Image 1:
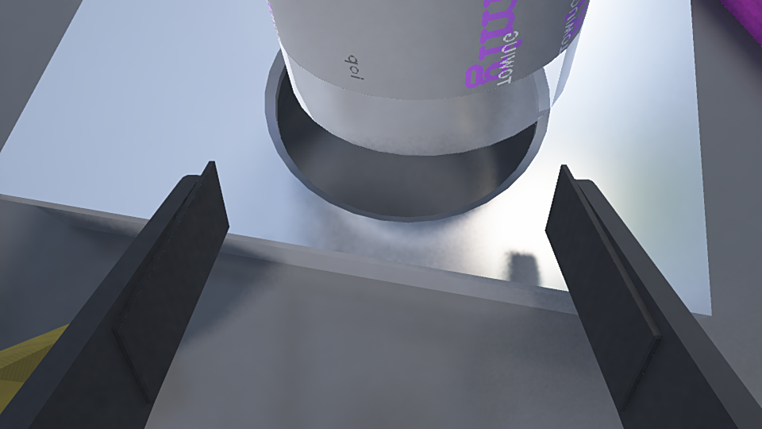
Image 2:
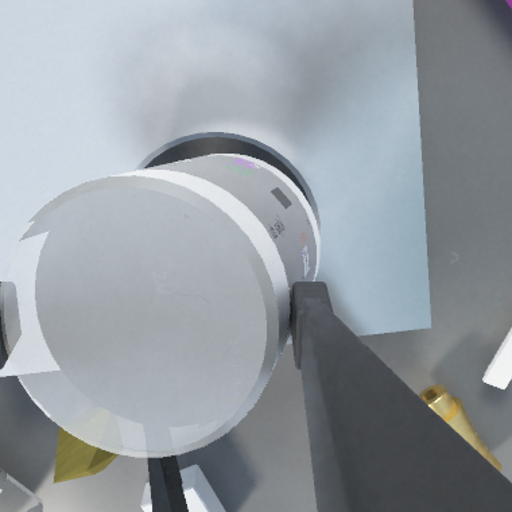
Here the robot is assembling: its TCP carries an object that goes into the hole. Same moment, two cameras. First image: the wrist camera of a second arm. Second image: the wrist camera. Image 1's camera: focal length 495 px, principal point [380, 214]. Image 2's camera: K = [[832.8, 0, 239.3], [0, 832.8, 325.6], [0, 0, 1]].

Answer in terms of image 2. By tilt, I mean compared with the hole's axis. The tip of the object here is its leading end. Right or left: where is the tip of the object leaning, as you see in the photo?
right

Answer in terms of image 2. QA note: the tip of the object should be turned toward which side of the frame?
Left

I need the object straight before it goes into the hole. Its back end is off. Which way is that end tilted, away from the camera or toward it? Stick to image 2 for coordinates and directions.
Toward the camera.

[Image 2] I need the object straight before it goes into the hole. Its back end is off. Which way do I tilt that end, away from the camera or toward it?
Away from the camera.

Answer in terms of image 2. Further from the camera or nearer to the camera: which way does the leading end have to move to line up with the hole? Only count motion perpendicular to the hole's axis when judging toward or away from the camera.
further

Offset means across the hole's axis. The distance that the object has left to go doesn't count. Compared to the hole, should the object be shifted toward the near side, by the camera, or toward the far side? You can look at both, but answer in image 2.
Toward the far side, 0.9 mm.
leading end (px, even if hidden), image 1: [426, 61]
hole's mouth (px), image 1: [406, 90]
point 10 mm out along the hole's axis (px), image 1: [407, 61]
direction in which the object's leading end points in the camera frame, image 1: [0.08, 0.58, 0.81]
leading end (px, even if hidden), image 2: [227, 247]
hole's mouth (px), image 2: [217, 235]
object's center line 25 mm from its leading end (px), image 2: [210, 261]
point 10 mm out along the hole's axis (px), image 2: [214, 246]
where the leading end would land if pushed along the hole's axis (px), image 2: [229, 235]
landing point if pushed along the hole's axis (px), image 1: [423, 94]

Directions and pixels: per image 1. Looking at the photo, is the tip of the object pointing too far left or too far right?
It's pointing too far right.

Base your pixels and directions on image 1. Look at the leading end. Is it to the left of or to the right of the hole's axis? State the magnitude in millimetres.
4.0 mm right

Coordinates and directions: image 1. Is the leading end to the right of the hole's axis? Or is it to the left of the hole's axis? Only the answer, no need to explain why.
right
